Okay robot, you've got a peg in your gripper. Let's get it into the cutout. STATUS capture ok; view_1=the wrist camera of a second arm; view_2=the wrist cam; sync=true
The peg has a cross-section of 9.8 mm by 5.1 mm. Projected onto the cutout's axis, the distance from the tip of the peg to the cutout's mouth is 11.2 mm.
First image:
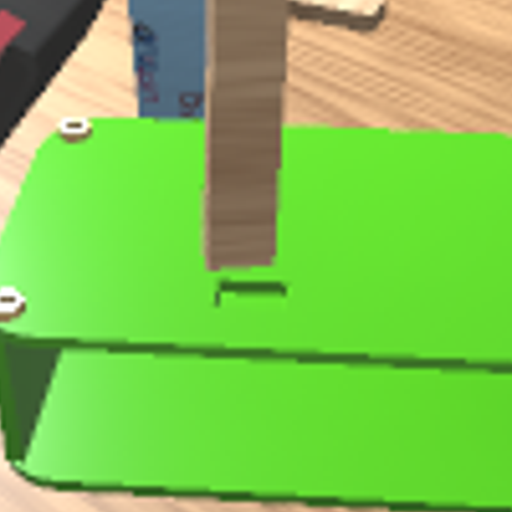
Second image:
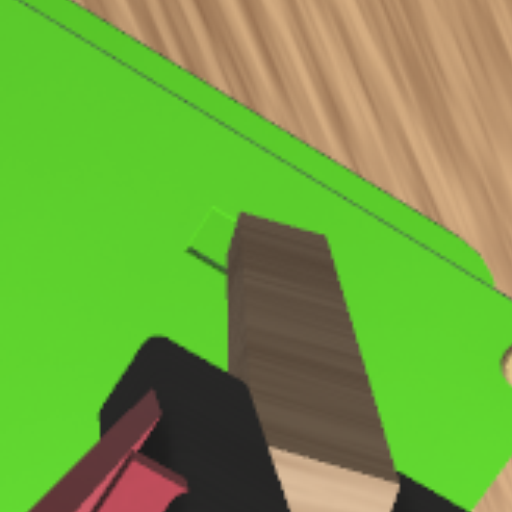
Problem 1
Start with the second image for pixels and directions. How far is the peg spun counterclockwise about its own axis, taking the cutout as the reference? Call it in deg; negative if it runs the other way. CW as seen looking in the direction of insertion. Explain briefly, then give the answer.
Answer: Across its leading end, its midline runs from (233, 232) to (319, 257)
Matched to the cutout, that would run from (238, 221) to (313, 268)
So it's rolled about 16° counterclockwise
=> 16
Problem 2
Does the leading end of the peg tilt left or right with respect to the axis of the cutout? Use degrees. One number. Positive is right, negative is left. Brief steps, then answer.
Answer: Leading end at (276, 245)
50 mm back along its center line: (294, 369)
If it were straight, that would be at (331, 390)
The difference has a component of 37.2 px left
At about 12.34 px/mm, that's 37.2 / 12.34 = 3.0 mm
Its tail end leans asin(3.0 / 50) = 3° that way, so its leading end points right
=> 3
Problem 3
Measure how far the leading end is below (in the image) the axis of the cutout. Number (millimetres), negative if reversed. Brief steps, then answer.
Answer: Leading end at (276, 245), cutout at (237, 251)
Gap along the axis ≈ 11.2 mm
Pushed straight in, it lands at (267, 222)
Its miss has a component of 30.2 px toward the top of the picture
Scale that way ≈ 8.37 px/mm
Offset = 30.2 / 8.37 = 3.6 mm
=> -3.6
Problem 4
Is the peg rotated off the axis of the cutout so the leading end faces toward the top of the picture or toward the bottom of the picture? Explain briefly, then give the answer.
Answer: Leading end at (276, 245)
50 mm back along its center line: (294, 369)
If it were straight, that would be at (331, 390)
The difference has a component of 20.2 px toward the top of the picture
At about 11.65 px/mm, that's 20.2 / 11.65 = 1.7 mm
Its tail end leans asin(1.7 / 50) = 2° that way, so its leading end points toward the bottom of the picture
=> Down
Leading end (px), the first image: (238, 257)
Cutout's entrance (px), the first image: (251, 294)
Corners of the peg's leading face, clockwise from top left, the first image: (202, 248), (268, 243), (274, 265), (206, 271)
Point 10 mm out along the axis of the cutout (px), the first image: (249, 243)
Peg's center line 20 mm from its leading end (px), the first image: (242, 143)
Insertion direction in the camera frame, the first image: [0.00, 0.82, 0.58]
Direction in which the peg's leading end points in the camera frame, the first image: [-0.07, 0.81, 0.58]
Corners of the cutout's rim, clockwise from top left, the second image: (213, 209), (287, 254), (261, 293), (187, 249)
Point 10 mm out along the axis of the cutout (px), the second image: (243, 273)
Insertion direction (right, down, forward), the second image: [0.06, -0.28, 0.96]
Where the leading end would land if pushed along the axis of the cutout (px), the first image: (241, 315)
